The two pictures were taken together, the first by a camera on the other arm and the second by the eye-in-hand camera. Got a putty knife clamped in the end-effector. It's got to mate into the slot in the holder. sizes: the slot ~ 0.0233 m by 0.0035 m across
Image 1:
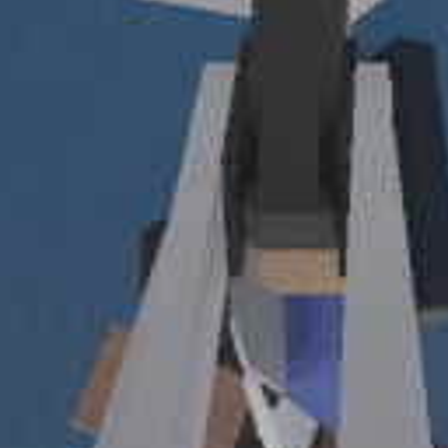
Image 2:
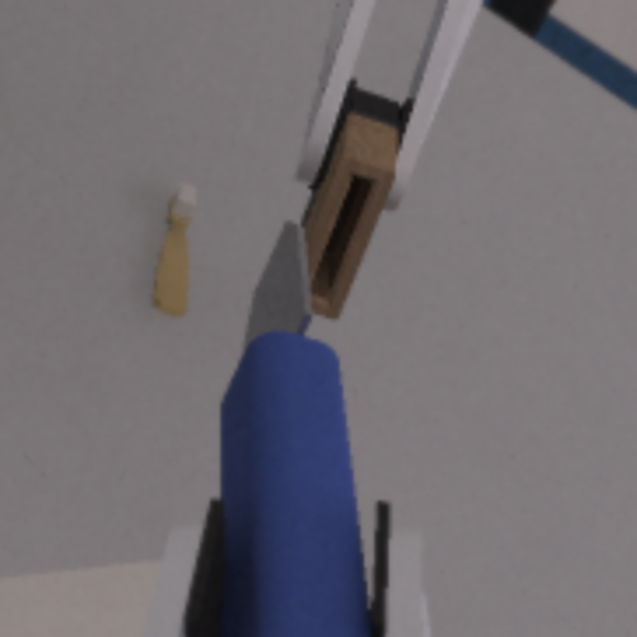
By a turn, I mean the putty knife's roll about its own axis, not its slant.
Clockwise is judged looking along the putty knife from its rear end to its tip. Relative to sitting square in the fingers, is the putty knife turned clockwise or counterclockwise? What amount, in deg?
clockwise, 22.4°
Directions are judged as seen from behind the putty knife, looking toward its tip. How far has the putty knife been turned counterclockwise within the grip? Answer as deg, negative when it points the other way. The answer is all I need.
-22.4
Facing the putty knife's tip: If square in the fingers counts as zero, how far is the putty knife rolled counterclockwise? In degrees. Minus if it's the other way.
22.4
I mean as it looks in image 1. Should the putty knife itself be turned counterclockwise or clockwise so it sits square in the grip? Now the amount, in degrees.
clockwise, 22.4°
